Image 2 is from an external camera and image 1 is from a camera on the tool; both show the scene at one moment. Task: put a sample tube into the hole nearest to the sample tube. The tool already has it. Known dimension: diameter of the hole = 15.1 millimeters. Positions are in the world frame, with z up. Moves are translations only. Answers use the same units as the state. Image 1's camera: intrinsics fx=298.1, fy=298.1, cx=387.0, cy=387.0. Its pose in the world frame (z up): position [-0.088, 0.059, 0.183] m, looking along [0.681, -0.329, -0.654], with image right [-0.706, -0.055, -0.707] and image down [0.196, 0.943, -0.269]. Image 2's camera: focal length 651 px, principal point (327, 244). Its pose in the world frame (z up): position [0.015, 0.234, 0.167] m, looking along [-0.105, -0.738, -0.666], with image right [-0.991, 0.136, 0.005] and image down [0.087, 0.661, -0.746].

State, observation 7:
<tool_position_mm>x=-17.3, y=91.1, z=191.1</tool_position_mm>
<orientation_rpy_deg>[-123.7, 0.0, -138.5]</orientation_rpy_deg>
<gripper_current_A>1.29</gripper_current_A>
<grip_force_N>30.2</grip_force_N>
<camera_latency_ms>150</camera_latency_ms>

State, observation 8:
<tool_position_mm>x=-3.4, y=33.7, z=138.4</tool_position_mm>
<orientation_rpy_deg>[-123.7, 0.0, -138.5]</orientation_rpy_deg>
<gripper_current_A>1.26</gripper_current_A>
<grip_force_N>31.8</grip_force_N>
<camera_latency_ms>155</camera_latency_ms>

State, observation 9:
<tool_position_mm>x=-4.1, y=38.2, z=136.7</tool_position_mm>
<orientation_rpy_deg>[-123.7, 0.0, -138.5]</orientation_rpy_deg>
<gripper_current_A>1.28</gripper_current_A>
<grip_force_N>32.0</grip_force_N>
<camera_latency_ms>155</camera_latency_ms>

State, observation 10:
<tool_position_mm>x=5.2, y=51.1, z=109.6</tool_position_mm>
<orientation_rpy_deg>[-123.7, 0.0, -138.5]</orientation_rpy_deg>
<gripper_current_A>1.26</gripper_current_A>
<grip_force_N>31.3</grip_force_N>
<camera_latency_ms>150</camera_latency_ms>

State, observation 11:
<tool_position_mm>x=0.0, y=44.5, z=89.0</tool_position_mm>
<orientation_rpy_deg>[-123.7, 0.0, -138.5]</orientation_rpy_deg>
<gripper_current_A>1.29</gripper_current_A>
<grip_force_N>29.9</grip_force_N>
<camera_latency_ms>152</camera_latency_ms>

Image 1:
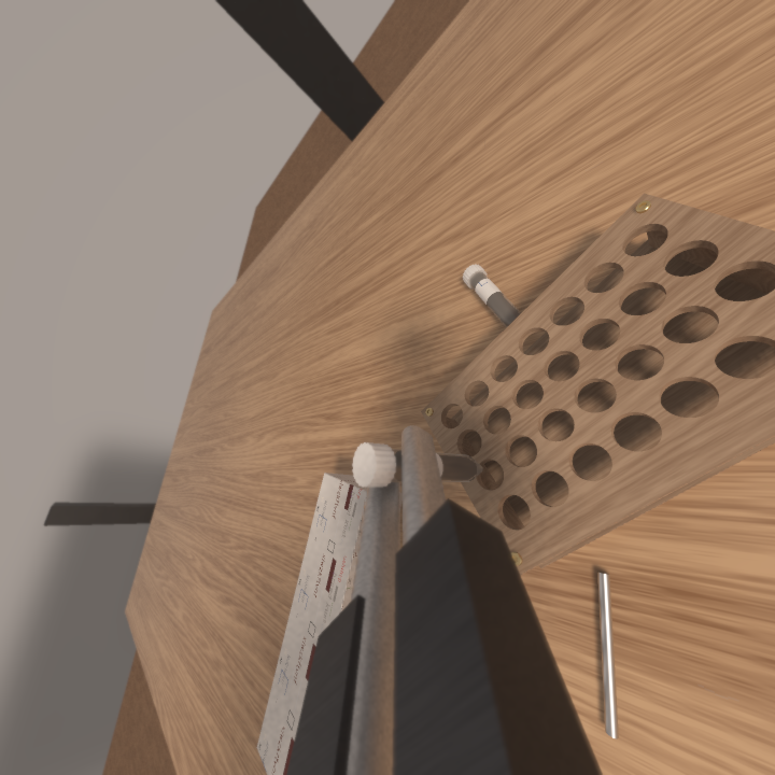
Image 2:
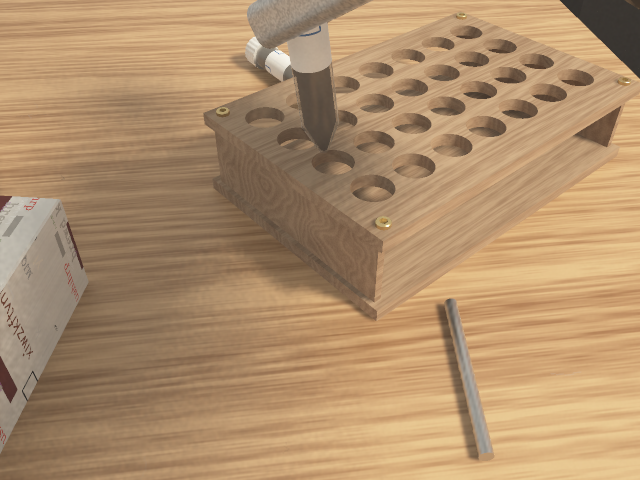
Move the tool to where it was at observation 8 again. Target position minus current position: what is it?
x=-3.4, y=-10.8, z=49.4

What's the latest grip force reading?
29.9 N

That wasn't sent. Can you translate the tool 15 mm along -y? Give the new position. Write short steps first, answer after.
Now at x=0.0, y=44.5, z=89.0
Move by x=0.0, y=-15.0, z=0.0
x: 0.0 + 0.0 = 0.0
y: 44.5 - 15.0 = 29.5
z: 89.0 + 0.0 = 89.0
So: x=0.0, y=29.5, z=89.0
